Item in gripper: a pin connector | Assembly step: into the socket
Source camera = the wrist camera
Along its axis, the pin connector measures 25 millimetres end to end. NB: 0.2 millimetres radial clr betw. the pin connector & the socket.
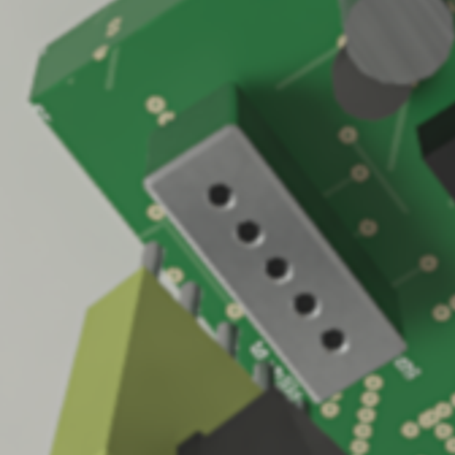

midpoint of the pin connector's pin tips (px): (228, 331)
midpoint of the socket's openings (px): (277, 270)
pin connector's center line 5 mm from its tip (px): (223, 376)
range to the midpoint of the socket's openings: 14.0 cm
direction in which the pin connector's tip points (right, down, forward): [0.08, -0.28, 0.96]
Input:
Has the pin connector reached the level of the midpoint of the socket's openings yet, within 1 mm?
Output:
no
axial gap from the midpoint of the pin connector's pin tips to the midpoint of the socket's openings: 16 mm
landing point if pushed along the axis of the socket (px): (228, 206)
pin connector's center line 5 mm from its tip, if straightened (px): (228, 376)
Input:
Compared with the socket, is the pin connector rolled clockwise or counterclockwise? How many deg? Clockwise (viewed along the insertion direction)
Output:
counterclockwise, 6°
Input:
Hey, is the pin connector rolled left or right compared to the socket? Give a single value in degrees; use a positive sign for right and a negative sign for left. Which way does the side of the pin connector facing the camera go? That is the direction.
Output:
-6
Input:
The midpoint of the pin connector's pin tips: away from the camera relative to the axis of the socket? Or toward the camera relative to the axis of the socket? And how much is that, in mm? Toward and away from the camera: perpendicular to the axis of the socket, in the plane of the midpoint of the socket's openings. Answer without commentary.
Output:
toward, 5 mm
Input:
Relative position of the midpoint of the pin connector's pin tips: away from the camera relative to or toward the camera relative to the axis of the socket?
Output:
toward
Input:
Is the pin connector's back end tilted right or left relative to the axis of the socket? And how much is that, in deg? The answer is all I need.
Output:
left, 4°
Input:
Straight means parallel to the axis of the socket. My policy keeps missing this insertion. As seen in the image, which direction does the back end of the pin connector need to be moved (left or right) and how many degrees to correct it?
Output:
Right, 4 degrees
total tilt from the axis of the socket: 4°
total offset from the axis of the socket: 6 mm
